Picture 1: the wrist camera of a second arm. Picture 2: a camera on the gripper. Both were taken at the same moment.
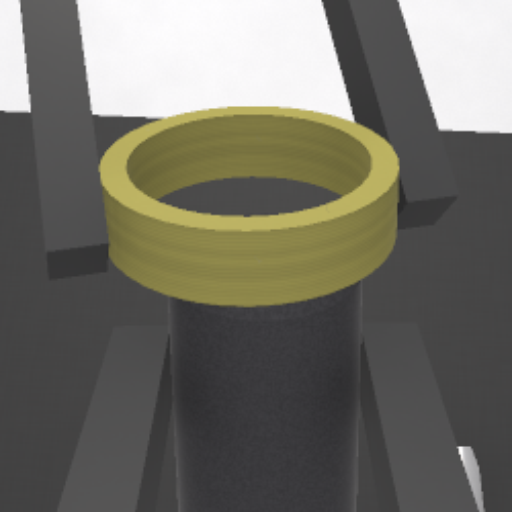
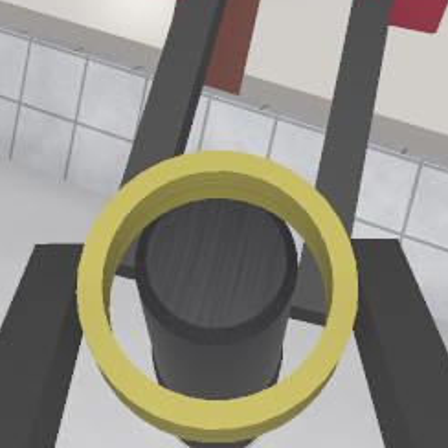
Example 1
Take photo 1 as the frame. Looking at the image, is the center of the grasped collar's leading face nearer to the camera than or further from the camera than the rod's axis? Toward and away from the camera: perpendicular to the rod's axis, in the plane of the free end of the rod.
Further
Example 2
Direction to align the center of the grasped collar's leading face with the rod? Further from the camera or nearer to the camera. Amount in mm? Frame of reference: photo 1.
6.5 mm nearer
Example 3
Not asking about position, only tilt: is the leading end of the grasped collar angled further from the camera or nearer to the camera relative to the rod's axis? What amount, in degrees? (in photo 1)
0 deg
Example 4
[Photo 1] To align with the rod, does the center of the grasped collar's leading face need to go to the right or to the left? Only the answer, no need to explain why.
Right
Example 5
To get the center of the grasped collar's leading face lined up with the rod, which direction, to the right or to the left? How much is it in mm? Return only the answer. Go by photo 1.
1.9 mm right
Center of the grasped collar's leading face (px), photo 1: (250,227)
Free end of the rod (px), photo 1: (264,251)
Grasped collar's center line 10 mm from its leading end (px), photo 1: (249,161)
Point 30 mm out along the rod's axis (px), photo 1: (262,33)
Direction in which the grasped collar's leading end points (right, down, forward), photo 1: [0.01, 0.94, 0.33]
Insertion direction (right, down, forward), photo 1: [0.01, 0.94, 0.33]
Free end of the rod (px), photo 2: (216,256)
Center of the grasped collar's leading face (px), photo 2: (218,299)
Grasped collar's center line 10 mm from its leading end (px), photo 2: (217,277)
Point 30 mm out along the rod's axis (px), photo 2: (215,174)
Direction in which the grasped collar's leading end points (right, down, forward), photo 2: [-0.01, 0.57, 0.82]
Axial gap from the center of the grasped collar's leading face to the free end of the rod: 0.2 mm
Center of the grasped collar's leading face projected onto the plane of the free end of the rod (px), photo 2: (218,299)
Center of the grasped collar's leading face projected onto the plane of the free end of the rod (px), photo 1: (250,228)
